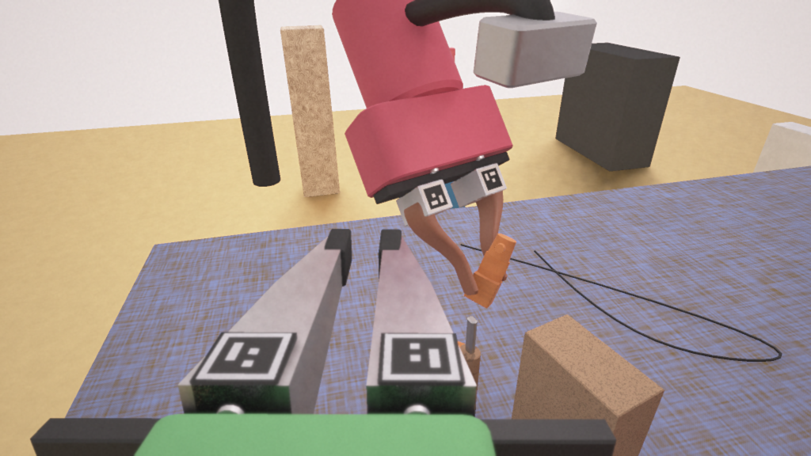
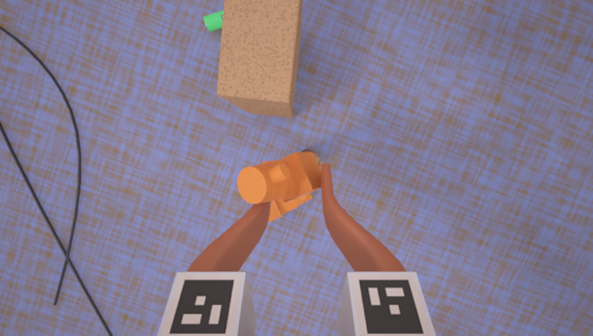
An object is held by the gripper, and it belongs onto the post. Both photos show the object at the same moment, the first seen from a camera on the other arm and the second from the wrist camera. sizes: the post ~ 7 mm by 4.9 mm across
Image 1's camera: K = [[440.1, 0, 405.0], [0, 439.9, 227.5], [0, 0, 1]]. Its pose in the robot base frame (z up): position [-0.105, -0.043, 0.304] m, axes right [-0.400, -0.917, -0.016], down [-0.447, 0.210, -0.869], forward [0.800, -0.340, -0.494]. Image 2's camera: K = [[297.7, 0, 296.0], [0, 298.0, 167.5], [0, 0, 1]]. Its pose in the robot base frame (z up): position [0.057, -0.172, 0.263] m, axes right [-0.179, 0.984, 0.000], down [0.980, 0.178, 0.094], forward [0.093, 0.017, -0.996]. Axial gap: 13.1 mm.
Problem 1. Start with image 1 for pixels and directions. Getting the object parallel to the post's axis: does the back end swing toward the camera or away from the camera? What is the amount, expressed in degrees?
toward, 18 deg

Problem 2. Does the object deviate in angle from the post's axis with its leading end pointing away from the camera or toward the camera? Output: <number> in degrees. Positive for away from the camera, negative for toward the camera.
-18

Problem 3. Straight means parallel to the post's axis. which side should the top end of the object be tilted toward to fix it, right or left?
left

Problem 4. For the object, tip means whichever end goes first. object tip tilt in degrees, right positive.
-19

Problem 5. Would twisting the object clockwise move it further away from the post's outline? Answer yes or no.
No

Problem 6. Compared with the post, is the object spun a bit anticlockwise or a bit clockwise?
anticlockwise

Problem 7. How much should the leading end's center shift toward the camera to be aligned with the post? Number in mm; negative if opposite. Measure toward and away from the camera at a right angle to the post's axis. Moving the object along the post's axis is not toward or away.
2.7

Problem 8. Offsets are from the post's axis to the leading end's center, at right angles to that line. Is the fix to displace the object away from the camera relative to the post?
No

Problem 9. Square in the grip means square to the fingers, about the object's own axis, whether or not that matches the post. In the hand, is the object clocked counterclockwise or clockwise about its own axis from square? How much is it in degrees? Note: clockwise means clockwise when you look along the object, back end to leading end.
counterclockwise, 27 deg

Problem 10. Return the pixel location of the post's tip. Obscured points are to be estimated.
(472, 318)

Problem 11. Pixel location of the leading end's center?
(477, 299)

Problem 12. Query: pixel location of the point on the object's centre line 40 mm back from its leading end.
(505, 241)

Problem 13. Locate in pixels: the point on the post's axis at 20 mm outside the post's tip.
(474, 292)

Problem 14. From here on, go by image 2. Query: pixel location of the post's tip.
(313, 170)

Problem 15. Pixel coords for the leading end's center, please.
(306, 174)

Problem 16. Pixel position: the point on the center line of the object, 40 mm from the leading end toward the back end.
(255, 184)

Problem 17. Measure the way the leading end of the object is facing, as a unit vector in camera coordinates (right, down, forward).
[0.44, -0.06, 0.90]

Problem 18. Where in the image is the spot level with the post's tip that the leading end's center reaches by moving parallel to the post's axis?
(305, 171)

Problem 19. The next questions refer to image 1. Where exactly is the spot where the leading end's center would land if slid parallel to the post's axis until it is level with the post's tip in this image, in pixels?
(476, 316)

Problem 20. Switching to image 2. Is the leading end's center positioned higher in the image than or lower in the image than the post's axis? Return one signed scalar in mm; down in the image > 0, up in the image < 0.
0.3
